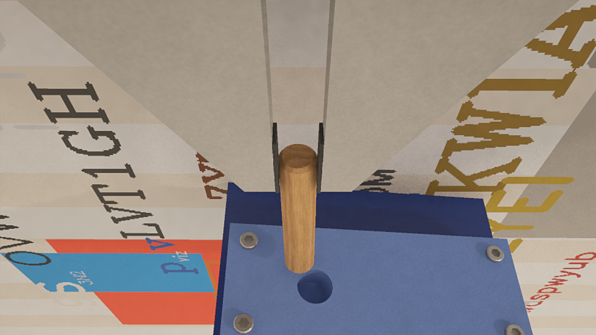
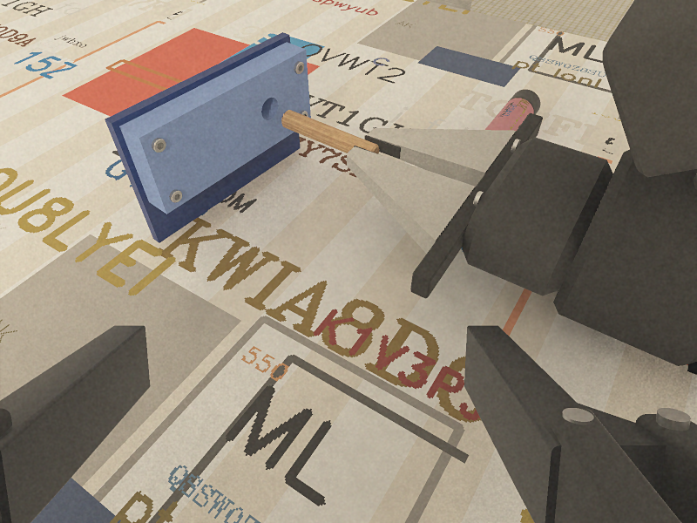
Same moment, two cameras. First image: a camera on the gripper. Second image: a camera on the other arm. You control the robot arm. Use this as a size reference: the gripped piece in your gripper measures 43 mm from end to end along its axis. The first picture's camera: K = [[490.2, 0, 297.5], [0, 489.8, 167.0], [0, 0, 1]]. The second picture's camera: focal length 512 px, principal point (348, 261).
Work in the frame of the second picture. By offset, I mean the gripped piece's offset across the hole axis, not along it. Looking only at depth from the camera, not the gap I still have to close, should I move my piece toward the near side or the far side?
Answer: Toward the near side.
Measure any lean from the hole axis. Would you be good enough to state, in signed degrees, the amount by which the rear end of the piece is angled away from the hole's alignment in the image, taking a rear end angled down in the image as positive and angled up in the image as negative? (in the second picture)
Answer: -3°
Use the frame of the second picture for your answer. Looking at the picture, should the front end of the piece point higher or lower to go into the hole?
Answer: higher
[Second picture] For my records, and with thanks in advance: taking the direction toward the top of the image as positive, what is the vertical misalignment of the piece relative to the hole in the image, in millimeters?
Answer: -0.7 mm
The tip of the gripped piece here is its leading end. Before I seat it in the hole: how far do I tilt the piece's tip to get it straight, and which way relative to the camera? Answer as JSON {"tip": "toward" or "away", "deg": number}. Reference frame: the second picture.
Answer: {"tip": "away", "deg": 8}
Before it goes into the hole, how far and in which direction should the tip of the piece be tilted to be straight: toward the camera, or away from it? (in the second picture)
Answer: 8° away from the camera
